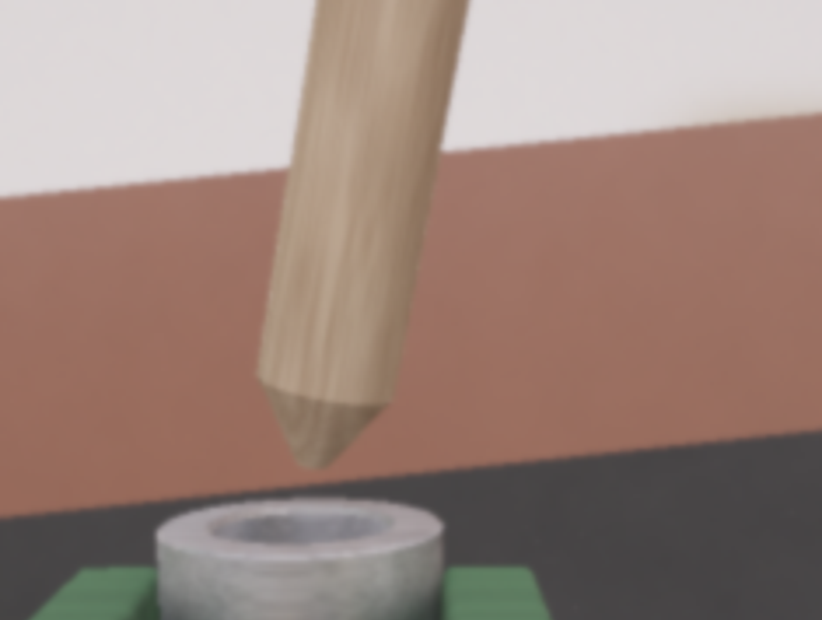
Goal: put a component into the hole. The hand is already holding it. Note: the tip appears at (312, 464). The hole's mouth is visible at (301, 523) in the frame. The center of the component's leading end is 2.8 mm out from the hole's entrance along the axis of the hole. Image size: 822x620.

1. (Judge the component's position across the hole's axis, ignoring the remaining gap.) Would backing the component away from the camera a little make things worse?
Yes
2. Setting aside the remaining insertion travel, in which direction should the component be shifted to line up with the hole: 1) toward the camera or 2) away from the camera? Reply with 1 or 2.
1
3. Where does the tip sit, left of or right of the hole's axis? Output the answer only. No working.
Right
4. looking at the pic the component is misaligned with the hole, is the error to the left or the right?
to the right
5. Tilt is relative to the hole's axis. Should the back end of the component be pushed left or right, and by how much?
Left, 11°
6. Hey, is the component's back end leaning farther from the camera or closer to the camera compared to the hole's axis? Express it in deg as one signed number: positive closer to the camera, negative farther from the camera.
9
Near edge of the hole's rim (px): (300, 542)
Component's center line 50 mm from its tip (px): (371, 125)
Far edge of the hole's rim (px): (301, 507)
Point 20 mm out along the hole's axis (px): (297, 354)
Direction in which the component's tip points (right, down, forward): [-0.18, 0.95, 0.25]
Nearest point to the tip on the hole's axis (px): (300, 499)
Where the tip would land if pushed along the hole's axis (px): (312, 482)
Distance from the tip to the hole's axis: 31.7 mm
